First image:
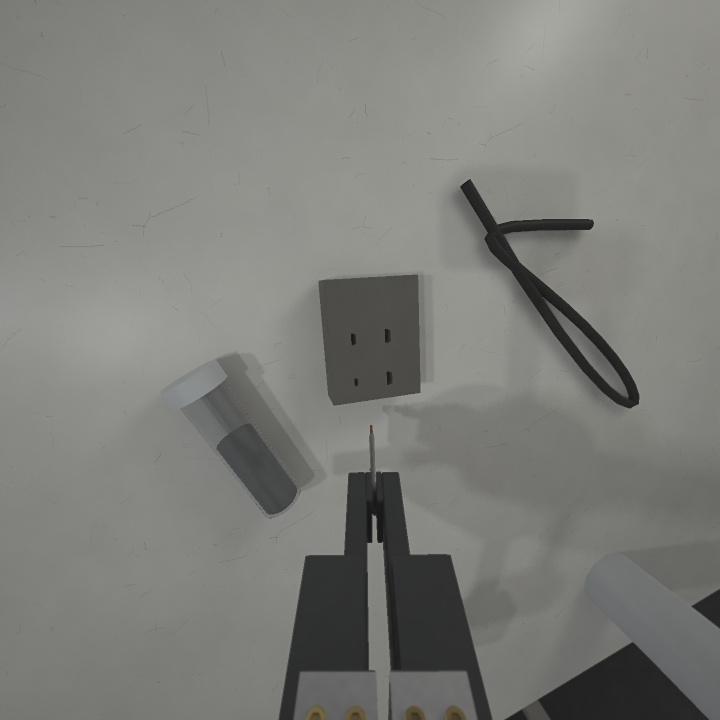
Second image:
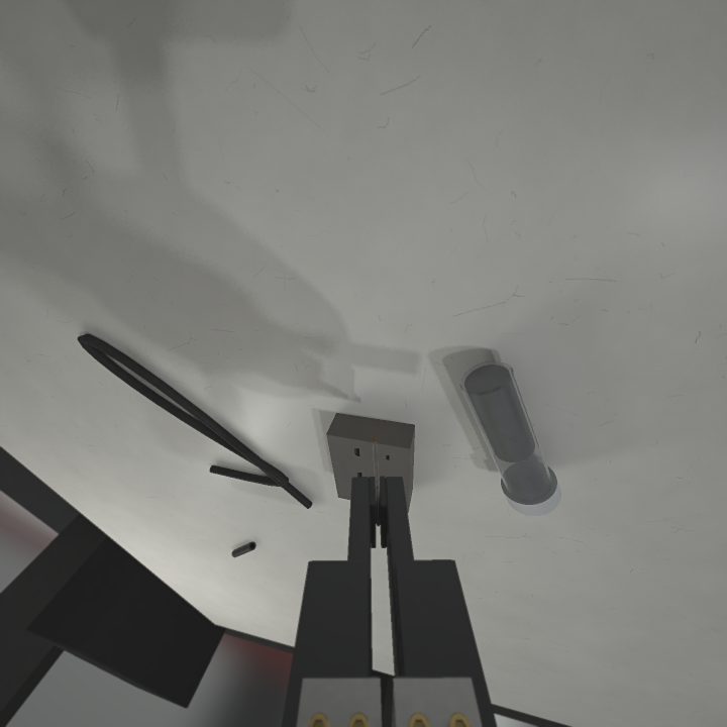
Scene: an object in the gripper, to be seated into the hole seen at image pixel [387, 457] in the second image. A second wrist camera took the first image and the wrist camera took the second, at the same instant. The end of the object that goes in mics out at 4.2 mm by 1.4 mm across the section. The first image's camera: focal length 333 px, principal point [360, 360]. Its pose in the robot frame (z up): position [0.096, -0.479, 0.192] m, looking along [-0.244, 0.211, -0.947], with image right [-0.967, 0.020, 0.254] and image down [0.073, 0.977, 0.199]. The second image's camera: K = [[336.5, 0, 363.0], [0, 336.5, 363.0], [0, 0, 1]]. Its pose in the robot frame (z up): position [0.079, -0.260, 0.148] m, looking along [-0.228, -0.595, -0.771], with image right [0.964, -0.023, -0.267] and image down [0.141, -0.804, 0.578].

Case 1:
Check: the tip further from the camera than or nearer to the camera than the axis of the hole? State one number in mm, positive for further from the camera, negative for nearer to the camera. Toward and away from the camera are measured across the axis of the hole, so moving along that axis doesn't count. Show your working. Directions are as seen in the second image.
The second image: tip at [374, 436], hole at [387, 457]
The first image: tip at [371, 427], hole at [356, 382]
Let g be the gap along the axis, d the offset away from the second image's camera, and s the offset to the right in the second image
s ≈ -10.4 mm
In the second image it looks -8.9 mm out along the axis: 0.8 g + 0.6 d + 0.02 s = -8.9
In the first image it looks 24.0 mm out along the axis: 0.36 g - 0.61 d - 0.71 s = 24.0
Solving: g = 6.6 mm, d = -23.3 mm
Answer: -23.3
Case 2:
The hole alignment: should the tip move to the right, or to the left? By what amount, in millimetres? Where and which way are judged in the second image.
10.4 mm right
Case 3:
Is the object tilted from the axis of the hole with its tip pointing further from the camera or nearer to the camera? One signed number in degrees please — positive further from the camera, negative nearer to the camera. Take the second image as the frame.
15
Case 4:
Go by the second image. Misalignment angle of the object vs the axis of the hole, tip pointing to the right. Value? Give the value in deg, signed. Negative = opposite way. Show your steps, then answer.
Tip at [374, 436]
50 mm back along its center line: [377, 509]
If it were straight, that would be at [347, 521]
The difference has a component of 25.8 px to the right
At about 2.36 px/mm, that's 25.8 / 2.36 = 10.9 mm
Its rear end leans asin(10.9 / 50) = 13° that way, so its tip points to the left
Answer: -13
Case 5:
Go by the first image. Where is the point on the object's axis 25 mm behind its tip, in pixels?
[372, 458]
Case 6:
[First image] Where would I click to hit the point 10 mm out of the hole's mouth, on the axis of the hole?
[361, 387]
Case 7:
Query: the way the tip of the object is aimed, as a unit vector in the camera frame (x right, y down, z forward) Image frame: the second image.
[0.01, -0.41, 0.91]
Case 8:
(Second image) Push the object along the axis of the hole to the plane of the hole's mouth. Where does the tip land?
[377, 427]
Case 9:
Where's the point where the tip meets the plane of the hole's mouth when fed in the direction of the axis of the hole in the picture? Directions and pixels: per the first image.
[367, 423]
